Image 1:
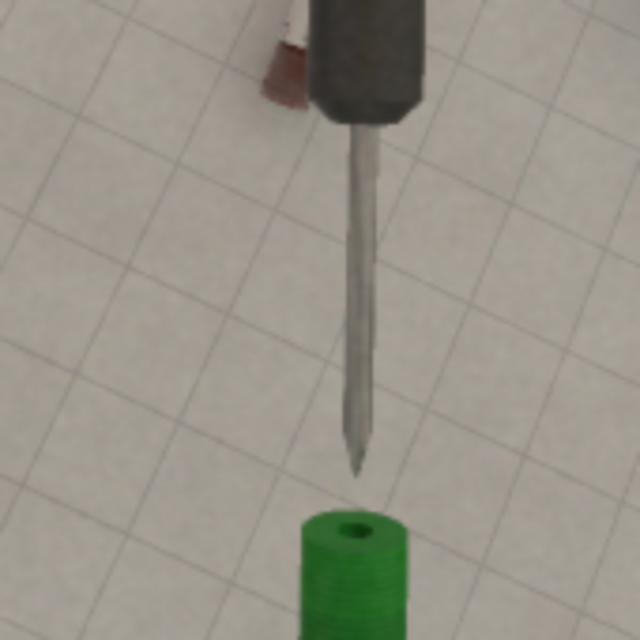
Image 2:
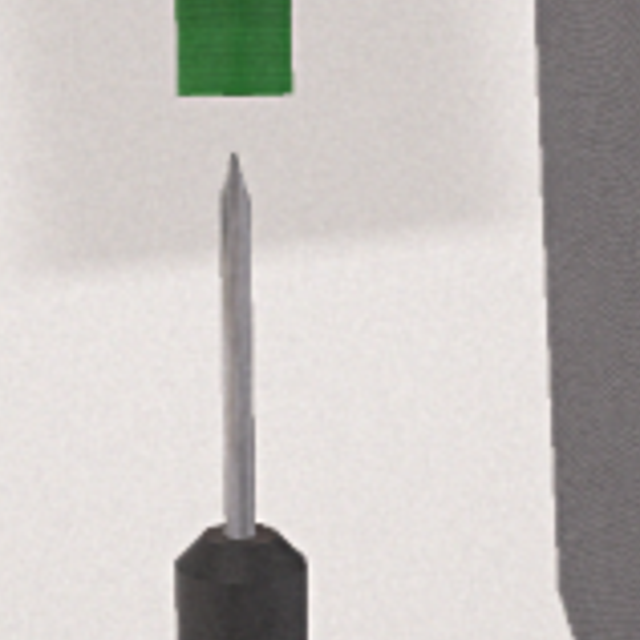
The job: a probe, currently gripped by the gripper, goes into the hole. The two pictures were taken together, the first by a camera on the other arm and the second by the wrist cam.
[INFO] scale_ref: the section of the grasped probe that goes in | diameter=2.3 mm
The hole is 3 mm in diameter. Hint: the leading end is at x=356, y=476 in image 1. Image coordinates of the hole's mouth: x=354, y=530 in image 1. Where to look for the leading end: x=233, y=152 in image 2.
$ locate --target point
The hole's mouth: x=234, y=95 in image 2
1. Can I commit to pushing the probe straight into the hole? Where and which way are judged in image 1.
Yes. It's lined up and straight, so push it straight in.
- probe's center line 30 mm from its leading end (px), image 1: x=364, y=94
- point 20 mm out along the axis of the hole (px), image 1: x=360, y=272
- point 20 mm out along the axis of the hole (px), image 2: x=239, y=369
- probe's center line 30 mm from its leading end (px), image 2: x=240, y=565
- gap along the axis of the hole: 4.2 mm
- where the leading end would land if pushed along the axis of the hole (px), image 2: x=232, y=95
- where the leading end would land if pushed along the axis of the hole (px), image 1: x=354, y=531
